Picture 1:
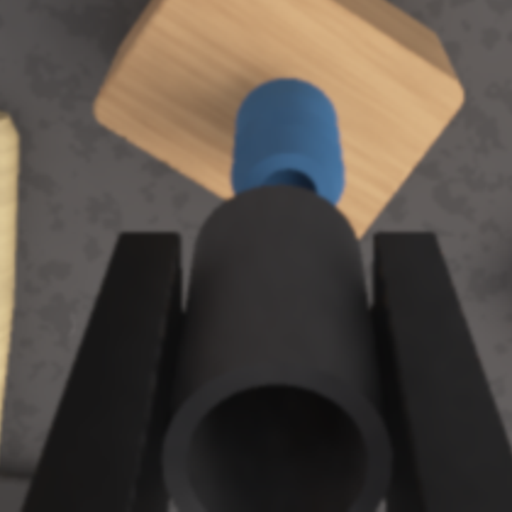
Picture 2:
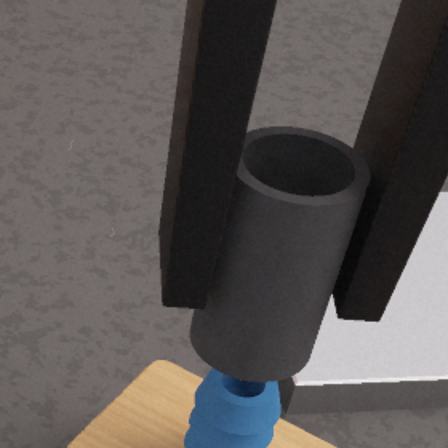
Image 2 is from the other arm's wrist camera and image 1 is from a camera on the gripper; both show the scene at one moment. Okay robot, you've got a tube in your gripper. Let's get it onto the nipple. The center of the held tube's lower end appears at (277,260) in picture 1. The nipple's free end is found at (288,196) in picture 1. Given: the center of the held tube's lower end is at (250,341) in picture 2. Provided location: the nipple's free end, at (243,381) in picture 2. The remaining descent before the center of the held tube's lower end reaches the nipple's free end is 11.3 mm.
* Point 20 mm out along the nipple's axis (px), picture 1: (290,283)
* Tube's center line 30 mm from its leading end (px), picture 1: (277,441)
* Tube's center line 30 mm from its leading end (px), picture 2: (294,181)
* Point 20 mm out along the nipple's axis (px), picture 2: (269,290)
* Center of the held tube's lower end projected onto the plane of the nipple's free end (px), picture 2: (236,391)
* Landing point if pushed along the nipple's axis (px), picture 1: (277,213)
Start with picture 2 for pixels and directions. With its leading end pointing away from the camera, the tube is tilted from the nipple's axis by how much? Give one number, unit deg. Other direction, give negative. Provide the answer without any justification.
0
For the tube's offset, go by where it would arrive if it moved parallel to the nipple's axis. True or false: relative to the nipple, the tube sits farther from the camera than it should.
False
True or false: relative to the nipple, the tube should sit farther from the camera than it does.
True
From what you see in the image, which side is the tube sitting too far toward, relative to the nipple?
The left
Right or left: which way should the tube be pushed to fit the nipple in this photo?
It should be pushed to the right.
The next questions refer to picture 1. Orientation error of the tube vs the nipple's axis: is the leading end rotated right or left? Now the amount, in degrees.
0°
